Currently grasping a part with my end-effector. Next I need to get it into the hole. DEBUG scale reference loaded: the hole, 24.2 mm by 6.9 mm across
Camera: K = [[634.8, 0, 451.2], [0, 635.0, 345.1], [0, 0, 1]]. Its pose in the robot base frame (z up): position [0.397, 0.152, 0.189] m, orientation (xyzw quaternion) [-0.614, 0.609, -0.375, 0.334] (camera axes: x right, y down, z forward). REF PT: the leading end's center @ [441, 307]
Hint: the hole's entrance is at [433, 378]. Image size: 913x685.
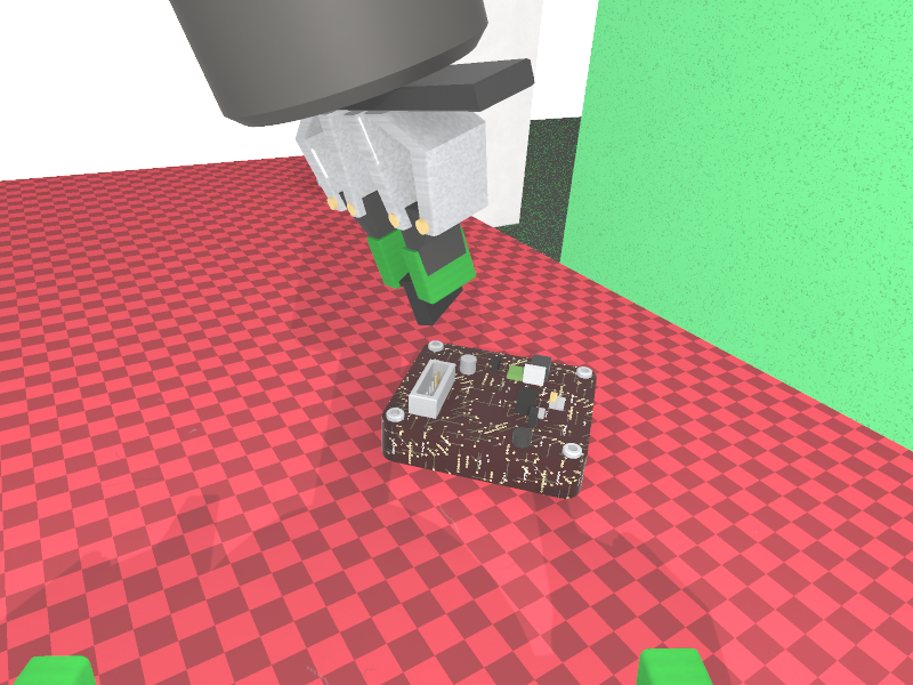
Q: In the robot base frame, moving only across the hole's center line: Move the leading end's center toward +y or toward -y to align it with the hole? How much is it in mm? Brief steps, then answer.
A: Move to the right ≈ -1.7 mm, along [-0.03, -1.00, 0.00]
Move away from the viewer ≈ 3.0 mm, along [1.00, -0.03, 0.00]
y: -1.7 × -1.0 + 3.0 × -0.03 = 1.6 mm
Final answer: 1.6 mm +y
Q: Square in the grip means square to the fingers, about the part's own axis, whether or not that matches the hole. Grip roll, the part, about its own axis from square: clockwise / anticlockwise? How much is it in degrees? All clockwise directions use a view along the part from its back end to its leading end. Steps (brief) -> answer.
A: Across its leading end, its midline runs from [433, 307] to [448, 307]
Square in the fingers, that would run from [436, 305] to [446, 309]
So it's rolled about 23° anticlockwise
Final answer: 23° anticlockwise
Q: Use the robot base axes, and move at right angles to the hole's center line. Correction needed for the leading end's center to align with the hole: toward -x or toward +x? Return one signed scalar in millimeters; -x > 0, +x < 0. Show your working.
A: Move to the right ≈ -1.7 mm, along [-0.03, -1.00, 0.00]
Move away from the viewer ≈ 3.0 mm, along [1.00, -0.03, 0.00]
x: -1.7 × -0.03 + 3.0 × 1.0 = 3.1 mm
Final answer: -3.1
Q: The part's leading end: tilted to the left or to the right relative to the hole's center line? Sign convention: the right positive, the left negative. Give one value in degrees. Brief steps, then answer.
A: Leading end at [441, 307]
10 mm back along its center line: [433, 283]
If it were straight, that would be at [442, 282]
The difference has a component of 9.3 px to the left
At about 2.8 px/mm, that's 9.3 / 2.8 = 3.3 mm
Its back end leans asin(3.3 / 10) = 19° that way, so its leading end points to the right
Final answer: 19
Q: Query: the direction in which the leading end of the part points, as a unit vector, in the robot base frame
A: [0.05, -0.33, -0.94]
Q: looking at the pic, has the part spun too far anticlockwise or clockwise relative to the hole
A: clockwise
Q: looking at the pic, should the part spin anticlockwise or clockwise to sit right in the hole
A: anticlockwise
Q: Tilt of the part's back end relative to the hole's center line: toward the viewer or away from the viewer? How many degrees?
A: 3° toward
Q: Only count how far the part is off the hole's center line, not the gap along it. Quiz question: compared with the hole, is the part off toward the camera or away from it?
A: Toward it
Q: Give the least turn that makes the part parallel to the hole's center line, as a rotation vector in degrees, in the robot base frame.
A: [19, 3, 0]
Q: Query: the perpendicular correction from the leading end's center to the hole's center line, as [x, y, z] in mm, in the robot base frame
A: [3.1, 1.6, 0.0]
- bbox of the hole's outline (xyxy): [415, 361, 449, 396]
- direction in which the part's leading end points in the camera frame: [0.28, 0.81, 0.52]
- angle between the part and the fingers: 0°
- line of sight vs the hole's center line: 57°
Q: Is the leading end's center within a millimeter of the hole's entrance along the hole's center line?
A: no
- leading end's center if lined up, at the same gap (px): [436, 303]
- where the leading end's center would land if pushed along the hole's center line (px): [437, 382]
